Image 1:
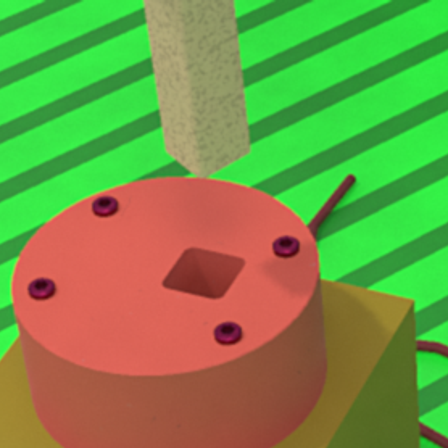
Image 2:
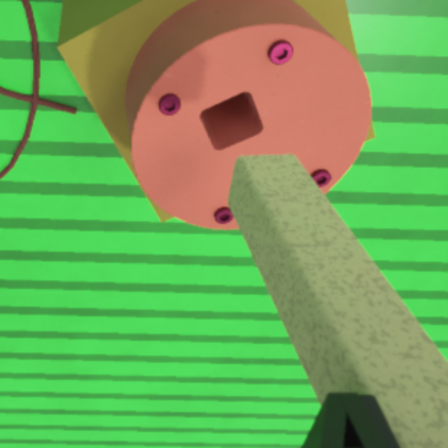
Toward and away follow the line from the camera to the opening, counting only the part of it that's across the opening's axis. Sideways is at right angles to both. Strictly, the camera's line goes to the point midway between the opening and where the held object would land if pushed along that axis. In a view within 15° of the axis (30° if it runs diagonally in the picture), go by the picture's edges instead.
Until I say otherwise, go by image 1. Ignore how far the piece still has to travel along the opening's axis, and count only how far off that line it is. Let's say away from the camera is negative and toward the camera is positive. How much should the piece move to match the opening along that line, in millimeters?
-2.9 mm

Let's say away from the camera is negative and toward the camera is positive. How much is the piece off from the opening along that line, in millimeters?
+2.9 mm

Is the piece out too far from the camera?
No

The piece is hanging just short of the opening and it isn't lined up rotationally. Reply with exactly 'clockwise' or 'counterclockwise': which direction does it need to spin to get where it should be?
counterclockwise

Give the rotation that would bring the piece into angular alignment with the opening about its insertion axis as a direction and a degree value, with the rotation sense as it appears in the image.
anticlockwise 28 deg

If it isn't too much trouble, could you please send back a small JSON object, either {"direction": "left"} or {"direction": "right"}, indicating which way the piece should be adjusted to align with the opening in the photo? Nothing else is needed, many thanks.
{"direction": "left"}

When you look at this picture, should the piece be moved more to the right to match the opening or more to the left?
left

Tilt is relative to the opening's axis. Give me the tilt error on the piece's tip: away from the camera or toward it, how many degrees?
Away from the camera, 3°

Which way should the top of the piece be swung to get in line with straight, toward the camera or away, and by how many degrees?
Away from the camera, 3°
